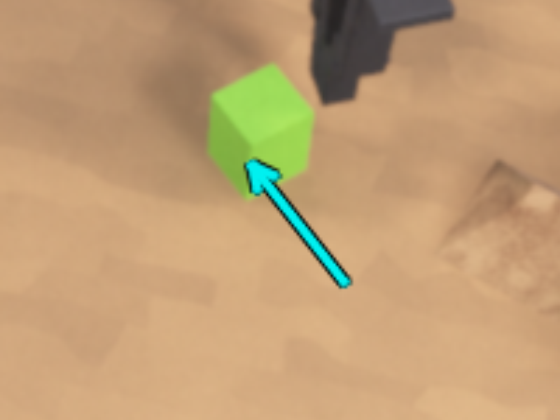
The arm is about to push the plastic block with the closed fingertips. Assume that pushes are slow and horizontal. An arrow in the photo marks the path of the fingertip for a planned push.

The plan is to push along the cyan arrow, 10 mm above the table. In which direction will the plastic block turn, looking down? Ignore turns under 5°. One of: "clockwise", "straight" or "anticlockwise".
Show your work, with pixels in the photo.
The push goes from (344, 282) to (252, 165).
In the photo, it goes mostly up.
The center of mass is at (259, 132). Projected to the push's height, it's at (258, 145).
The push's line passes left of the center of mass.
Pushing up, left of the center of mass, turns it clockwise.
Answer: clockwise
